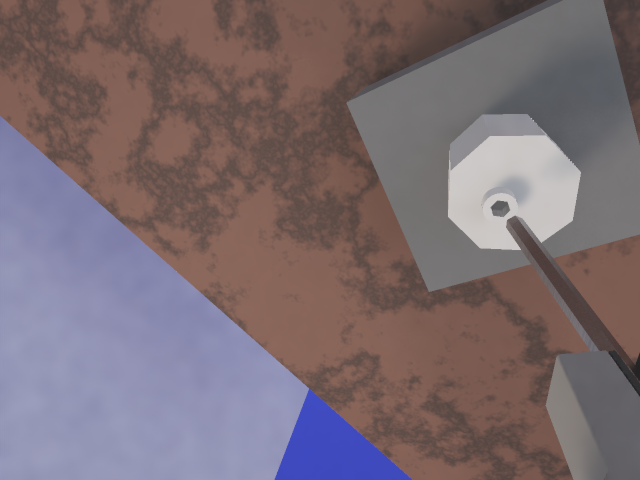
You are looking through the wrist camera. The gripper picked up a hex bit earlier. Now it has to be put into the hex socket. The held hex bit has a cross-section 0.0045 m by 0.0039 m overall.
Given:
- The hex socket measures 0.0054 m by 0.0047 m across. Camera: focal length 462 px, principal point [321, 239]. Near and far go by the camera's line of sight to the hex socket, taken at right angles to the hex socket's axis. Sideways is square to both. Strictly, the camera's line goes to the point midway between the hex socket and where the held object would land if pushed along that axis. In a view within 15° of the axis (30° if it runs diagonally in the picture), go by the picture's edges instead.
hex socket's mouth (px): [500, 208]
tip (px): [513, 222]
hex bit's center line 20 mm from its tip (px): [546, 267]
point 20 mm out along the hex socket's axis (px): [508, 238]
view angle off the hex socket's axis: 21°
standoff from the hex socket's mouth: 10 mm
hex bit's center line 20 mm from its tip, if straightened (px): [525, 256]
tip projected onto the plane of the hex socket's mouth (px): [509, 208]
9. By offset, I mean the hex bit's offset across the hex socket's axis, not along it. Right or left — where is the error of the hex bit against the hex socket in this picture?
Right
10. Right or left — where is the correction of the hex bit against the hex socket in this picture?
Left
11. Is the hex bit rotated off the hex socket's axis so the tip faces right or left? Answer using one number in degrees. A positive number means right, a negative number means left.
-10
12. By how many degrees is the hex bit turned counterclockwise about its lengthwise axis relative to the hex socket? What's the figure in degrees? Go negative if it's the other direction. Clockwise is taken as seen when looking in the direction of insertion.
-21
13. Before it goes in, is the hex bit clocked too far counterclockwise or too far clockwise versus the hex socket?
clockwise
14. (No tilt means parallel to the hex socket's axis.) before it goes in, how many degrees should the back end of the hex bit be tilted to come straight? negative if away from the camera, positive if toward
+12°
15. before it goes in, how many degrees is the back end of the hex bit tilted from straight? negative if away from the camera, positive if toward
-12°
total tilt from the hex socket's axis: 16°
